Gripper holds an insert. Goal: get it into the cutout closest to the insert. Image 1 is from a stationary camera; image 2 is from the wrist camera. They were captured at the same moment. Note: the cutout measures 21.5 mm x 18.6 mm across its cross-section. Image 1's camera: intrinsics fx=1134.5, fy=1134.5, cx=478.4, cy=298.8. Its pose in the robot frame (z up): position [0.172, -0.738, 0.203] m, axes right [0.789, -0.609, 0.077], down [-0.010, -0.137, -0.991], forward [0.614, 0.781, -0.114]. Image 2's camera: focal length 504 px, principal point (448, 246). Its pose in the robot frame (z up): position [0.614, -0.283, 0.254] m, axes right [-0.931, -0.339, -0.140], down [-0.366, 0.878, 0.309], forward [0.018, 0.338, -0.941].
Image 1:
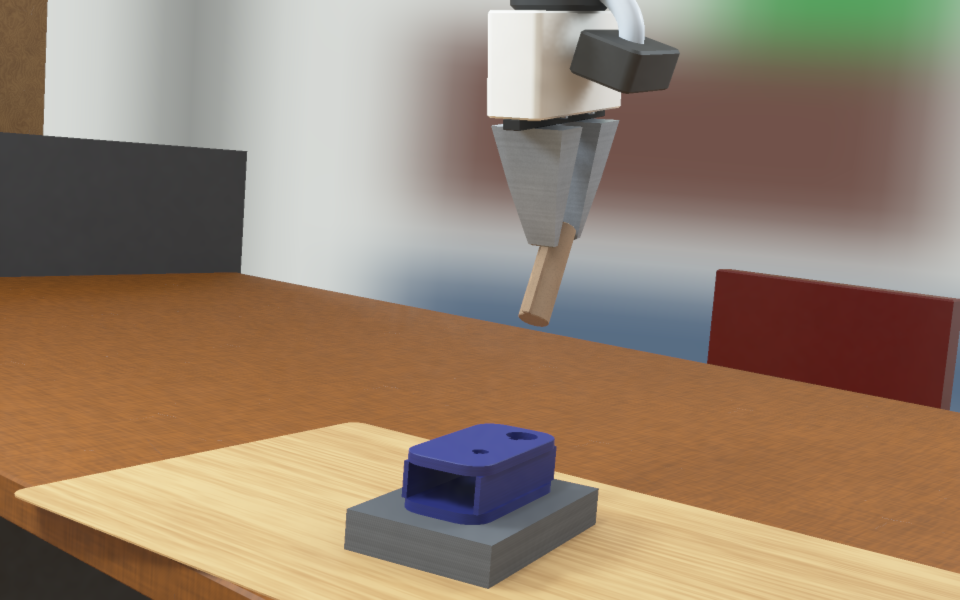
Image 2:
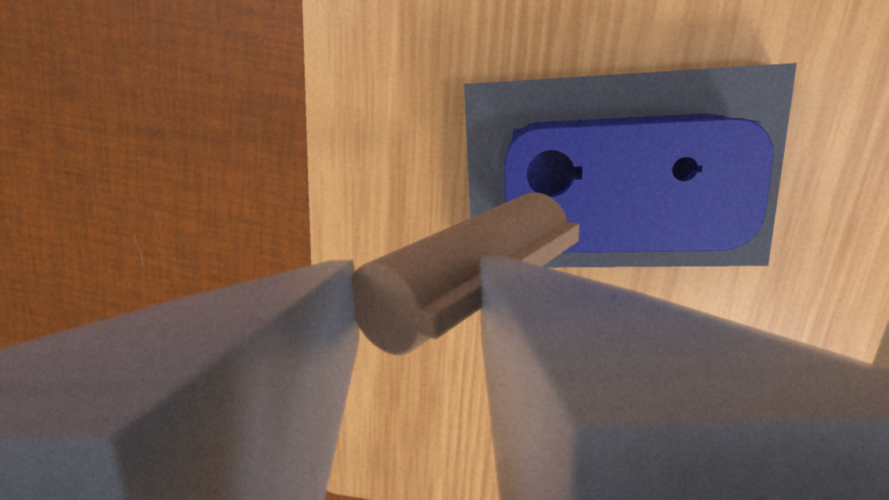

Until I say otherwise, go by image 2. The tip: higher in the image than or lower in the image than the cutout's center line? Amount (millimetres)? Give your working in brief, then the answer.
Tip at (538, 224), cutout at (550, 173)
Gap along the axis ≈ 66.2 mm
Pushed straight in, it lands at (533, 180)
Its miss has a component of 6.5 px toward the bottom of the picture
Scale that way ≈ 2.53 px/mm
Offset = 6.5 / 2.53 = 2.6 mm
Final answer: Lower, 2.6 mm
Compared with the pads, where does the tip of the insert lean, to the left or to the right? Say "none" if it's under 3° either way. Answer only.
Right
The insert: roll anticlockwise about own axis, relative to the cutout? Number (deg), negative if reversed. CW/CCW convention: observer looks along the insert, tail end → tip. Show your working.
Across its tip, its midline runs from (537, 254) to (538, 194)
Matched to the cutout, that would run from (538, 254) to (537, 194)
So it's rolled about 2° clockwise
Final answer: -2
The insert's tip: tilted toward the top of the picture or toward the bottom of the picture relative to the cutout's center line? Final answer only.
Up
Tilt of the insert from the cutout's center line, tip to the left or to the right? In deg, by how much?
Right, 29°
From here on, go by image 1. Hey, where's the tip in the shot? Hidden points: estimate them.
(533, 320)
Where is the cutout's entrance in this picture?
(522, 435)
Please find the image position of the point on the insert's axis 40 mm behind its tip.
(551, 258)
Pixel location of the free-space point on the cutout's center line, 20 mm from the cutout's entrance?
(524, 401)
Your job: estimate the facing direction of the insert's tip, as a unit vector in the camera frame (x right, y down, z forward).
[-0.29, 0.90, -0.33]
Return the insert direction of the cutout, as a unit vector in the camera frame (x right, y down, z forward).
[-0.08, 0.99, 0.11]
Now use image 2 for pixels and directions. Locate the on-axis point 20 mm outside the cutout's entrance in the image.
(553, 183)
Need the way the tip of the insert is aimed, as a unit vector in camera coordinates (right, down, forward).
[0.60, -0.29, 0.75]
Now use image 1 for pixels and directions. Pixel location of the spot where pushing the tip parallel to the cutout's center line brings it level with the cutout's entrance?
(523, 433)
